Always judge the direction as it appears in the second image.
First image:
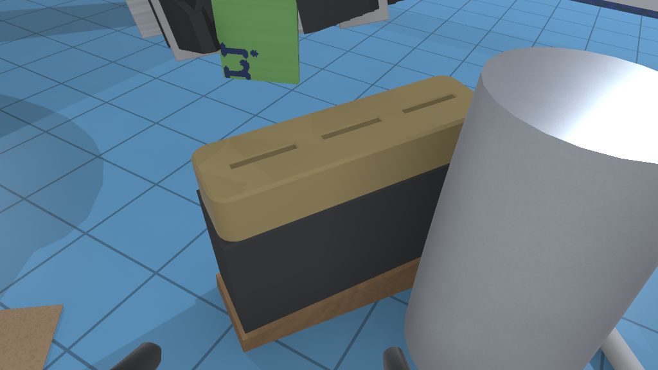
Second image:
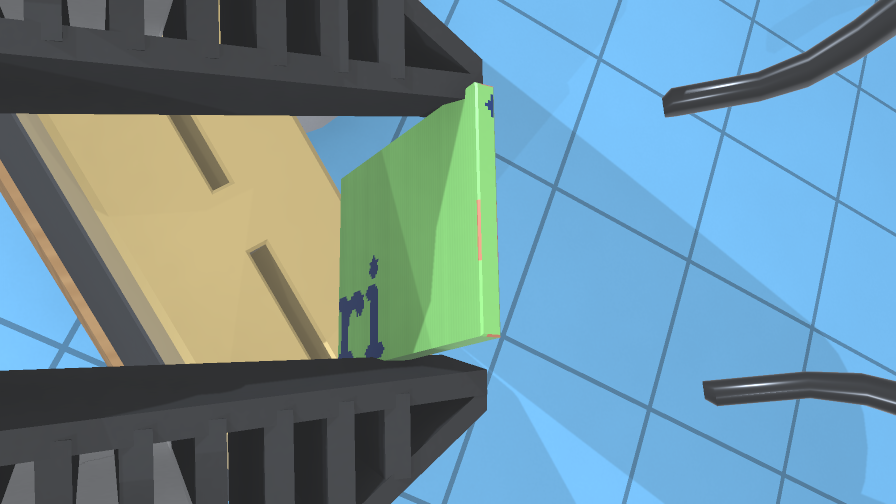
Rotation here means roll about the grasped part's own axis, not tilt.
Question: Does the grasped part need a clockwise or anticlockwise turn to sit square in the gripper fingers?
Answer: anticlockwise

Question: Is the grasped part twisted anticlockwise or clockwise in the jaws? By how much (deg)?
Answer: 7.7° clockwise
